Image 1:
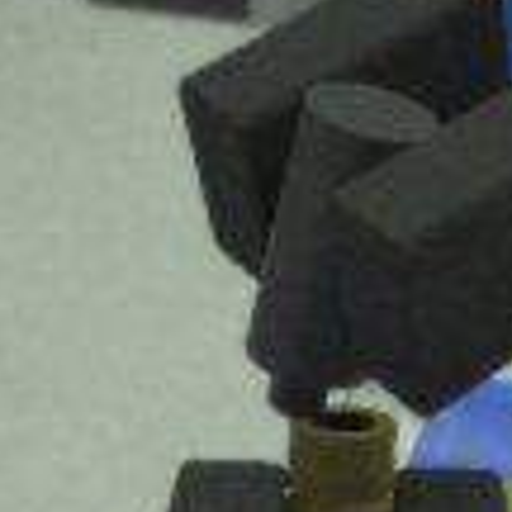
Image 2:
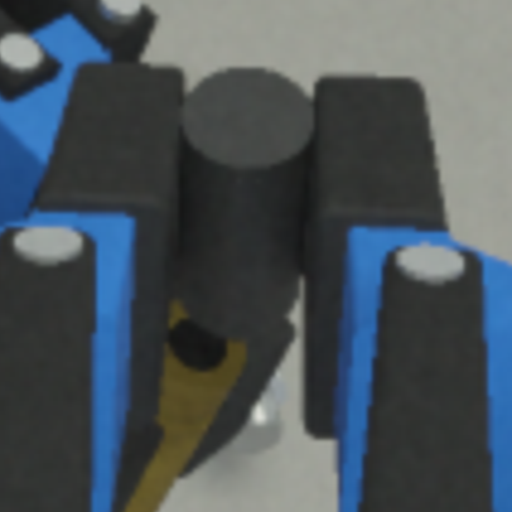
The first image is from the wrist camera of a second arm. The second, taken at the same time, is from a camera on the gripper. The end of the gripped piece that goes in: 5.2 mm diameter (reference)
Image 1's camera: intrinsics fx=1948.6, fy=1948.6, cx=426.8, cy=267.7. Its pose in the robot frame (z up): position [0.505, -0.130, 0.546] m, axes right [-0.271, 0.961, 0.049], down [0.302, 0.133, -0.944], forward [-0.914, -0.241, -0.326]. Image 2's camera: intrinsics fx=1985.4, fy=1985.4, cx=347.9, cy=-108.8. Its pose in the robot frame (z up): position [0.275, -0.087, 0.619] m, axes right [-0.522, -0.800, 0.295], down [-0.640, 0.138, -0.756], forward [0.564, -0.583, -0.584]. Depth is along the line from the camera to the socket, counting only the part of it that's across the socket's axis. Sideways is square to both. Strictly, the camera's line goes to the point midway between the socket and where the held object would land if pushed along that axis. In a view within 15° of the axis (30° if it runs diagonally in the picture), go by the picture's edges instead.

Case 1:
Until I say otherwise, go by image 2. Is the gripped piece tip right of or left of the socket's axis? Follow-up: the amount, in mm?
right, 2.0 mm

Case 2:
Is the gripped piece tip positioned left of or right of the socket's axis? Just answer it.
right

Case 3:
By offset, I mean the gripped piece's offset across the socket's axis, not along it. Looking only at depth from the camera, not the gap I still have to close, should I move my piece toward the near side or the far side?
Toward the near side.

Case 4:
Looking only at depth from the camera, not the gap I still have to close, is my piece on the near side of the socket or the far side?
It's on the far side.

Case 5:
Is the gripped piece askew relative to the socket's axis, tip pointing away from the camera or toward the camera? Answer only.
away

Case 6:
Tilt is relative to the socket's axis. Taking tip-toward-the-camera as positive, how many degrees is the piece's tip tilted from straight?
-7 degrees

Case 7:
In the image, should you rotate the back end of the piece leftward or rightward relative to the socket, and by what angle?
Rightward, 16°

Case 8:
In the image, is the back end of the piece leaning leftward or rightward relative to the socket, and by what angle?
Leftward, 16°
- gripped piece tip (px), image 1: (295, 404)
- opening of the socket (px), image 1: (343, 421)
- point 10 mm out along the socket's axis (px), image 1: (347, 309)
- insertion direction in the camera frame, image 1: [-0.05, 0.97, 0.24]
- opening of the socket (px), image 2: (197, 344)
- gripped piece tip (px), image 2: (236, 319)
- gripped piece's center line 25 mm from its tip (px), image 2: (246, 139)
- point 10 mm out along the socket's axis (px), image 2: (233, 280)
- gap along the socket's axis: 1.2 mm
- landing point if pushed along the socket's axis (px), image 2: (232, 326)
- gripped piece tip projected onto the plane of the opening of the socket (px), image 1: (294, 417)

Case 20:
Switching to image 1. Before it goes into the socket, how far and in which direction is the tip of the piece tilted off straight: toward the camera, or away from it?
13° away from the camera
